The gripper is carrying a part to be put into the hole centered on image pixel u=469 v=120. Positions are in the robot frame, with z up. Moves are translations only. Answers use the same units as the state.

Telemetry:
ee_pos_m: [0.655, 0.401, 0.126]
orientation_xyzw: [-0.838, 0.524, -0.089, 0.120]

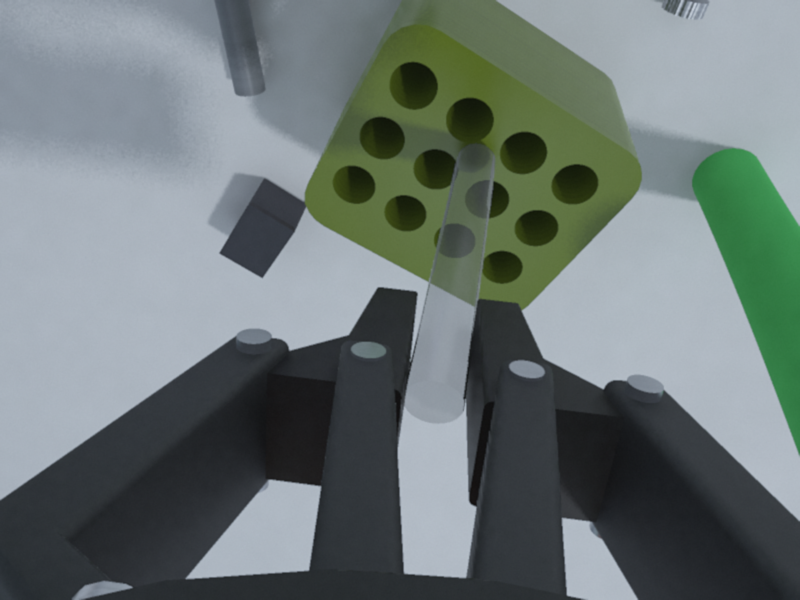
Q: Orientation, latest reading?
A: [-0.838, 0.524, -0.089, 0.120]
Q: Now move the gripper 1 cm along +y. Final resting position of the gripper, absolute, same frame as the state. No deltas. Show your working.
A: Now at [0.655, 0.401, 0.126]
Move by [0.000, 0.010, 0.000]
x: 0.655 + 0.000 = 0.655
y: 0.401 + 0.010 = 0.411
z: 0.126 + 0.000 = 0.126
Answer: [0.655, 0.411, 0.126]
